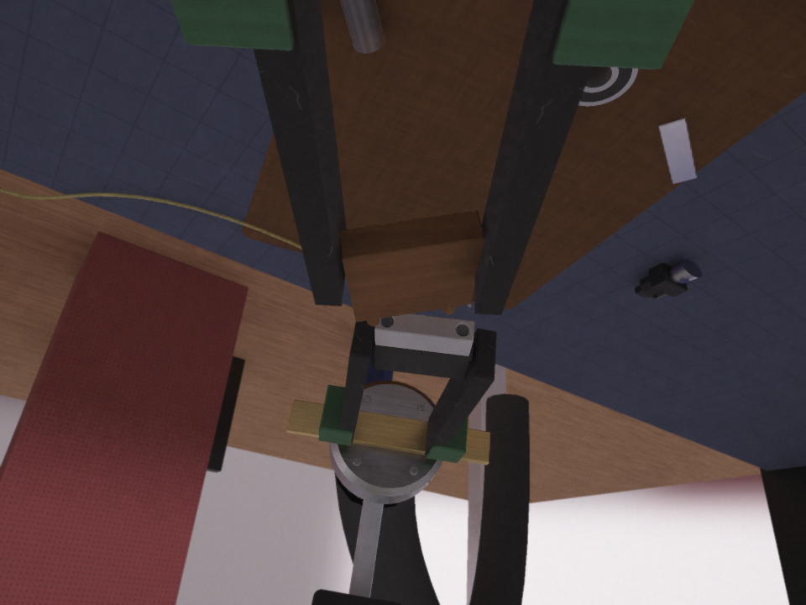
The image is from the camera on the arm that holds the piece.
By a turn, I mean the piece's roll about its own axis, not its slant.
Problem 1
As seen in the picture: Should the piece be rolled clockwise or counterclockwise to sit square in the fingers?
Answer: Clockwise
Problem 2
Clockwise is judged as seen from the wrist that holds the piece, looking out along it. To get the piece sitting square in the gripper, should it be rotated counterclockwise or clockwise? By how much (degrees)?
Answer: 12.5° clockwise
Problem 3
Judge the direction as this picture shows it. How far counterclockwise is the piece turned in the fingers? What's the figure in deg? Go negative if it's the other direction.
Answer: 12.5
